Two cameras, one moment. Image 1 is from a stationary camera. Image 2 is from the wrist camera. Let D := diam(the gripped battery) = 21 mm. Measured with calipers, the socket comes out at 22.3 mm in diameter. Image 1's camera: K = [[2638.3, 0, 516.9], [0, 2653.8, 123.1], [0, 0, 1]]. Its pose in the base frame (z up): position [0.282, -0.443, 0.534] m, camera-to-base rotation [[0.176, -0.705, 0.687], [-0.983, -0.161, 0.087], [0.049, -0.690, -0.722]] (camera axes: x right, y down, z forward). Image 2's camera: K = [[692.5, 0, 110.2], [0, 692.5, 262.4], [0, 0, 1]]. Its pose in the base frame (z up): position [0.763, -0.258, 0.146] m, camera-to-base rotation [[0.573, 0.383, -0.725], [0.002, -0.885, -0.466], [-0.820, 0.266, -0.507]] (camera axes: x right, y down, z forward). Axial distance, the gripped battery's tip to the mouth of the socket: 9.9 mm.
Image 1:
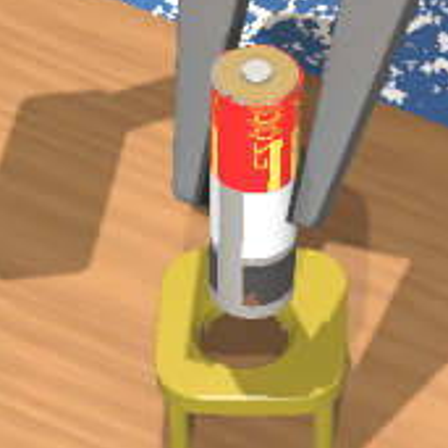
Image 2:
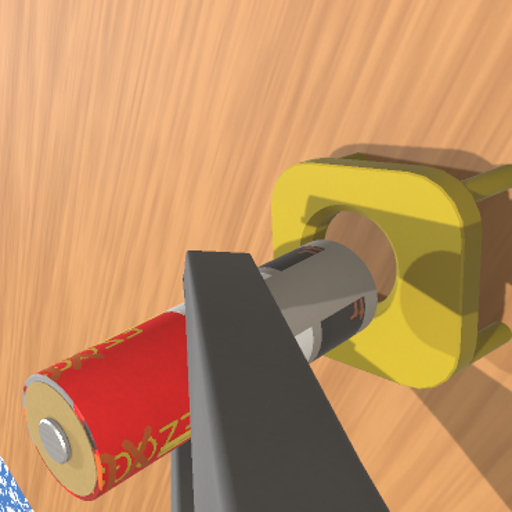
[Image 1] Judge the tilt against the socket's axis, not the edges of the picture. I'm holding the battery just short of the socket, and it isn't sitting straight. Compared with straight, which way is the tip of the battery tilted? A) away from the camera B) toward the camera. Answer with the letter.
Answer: B
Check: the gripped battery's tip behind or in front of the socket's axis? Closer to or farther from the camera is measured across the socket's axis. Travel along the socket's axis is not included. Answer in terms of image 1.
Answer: Behind
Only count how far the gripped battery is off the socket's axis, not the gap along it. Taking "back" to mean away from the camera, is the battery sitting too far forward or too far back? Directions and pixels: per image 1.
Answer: too far back
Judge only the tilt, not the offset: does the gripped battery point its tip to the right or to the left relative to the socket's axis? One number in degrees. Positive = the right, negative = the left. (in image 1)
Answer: -2
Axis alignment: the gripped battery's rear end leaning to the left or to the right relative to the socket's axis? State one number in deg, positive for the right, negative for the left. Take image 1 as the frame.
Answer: 2
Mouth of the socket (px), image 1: [244, 327]
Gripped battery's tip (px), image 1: [251, 288]
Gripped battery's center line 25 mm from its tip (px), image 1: [253, 215]
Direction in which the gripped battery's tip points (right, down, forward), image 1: [-0.08, 0.73, 0.67]
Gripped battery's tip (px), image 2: [332, 287]
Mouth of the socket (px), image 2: [346, 262]
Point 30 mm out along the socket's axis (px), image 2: [248, 302]
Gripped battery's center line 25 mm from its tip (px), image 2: [253, 331]
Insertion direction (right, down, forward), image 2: [0.82, -0.27, 0.51]
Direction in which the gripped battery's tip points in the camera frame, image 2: [0.78, -0.31, 0.55]
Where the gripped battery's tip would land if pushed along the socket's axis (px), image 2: [362, 274]
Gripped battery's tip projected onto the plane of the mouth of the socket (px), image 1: [252, 314]
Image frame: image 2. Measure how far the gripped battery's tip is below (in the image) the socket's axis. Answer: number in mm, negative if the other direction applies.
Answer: 4
